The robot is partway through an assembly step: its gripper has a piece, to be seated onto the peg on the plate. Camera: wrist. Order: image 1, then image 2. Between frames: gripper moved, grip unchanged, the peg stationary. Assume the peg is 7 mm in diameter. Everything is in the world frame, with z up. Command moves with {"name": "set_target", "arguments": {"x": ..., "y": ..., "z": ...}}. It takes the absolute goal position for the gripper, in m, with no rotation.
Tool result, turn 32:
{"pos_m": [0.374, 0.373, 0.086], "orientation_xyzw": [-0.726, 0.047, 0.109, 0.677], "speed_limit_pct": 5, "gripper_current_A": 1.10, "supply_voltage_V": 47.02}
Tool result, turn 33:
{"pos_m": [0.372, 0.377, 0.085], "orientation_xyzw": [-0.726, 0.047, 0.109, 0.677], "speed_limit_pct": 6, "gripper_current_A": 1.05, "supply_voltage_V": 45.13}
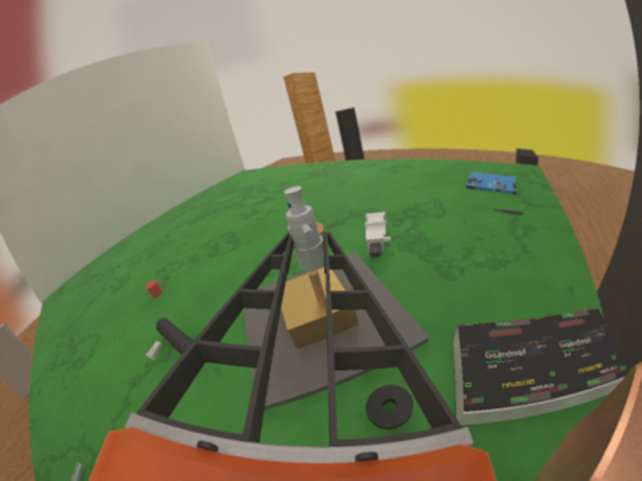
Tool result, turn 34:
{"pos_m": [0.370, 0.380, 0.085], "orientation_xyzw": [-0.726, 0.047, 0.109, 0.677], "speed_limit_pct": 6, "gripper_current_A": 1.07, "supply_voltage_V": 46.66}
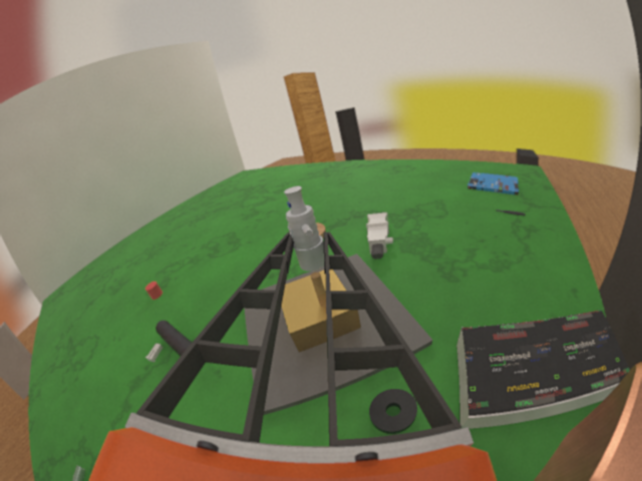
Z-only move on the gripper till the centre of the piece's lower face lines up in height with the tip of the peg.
{"name": "set_target", "arguments": {"x": 0.370, "y": 0.380, "z": 0.074}}
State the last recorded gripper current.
1.07 A
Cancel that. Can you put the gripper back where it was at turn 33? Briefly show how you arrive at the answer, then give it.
Now at [0.370, 0.380, 0.085]
Move by [0.002, -0.003, 0.000]
x: 0.370 + 0.002 = 0.372
y: 0.380 - 0.003 = 0.377
z: 0.085 + 0.000 = 0.085
Final answer: {"name": "set_target", "arguments": {"x": 0.372, "y": 0.377, "z": 0.085}}
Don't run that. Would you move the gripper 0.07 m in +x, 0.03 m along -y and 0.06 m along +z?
{"name": "set_target", "arguments": {"x": 0.440, "y": 0.350, "z": 0.145}}
